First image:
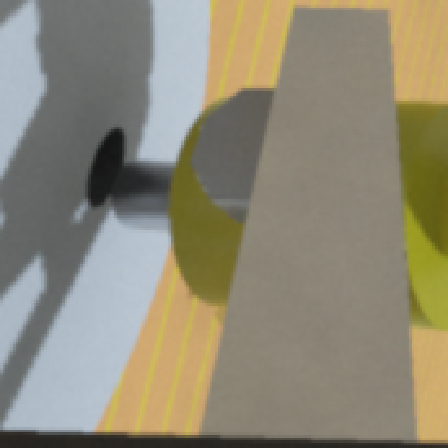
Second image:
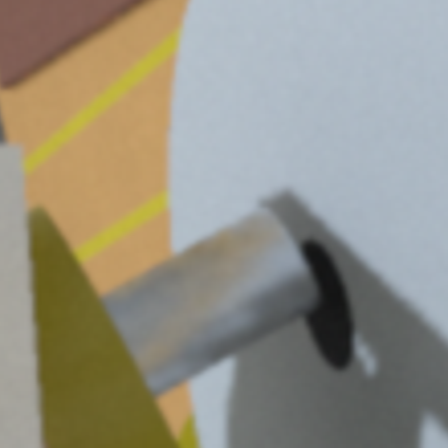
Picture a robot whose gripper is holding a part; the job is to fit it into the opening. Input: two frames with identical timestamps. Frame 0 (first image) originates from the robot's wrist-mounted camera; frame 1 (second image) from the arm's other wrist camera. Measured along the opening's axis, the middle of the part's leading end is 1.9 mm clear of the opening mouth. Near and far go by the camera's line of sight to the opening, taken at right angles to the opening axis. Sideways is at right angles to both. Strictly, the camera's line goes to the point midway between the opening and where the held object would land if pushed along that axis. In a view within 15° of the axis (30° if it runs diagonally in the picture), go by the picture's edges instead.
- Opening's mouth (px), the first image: (106, 167)
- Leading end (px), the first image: (132, 193)
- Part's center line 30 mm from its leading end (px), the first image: (419, 212)
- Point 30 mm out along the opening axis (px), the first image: (418, 264)
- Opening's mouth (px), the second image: (325, 304)
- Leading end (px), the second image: (292, 254)
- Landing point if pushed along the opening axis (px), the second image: (323, 247)
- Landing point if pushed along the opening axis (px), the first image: (113, 187)
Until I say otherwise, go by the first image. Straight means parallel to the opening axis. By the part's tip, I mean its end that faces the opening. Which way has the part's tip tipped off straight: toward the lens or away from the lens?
Away from the lens, by 17°.
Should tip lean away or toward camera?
toward
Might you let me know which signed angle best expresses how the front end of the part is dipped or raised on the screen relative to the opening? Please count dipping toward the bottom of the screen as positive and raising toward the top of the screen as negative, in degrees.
+10°
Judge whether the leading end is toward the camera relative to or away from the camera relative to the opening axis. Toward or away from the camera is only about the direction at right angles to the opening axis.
Away
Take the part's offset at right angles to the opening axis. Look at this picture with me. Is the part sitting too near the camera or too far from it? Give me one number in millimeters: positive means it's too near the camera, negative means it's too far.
-3.3 mm
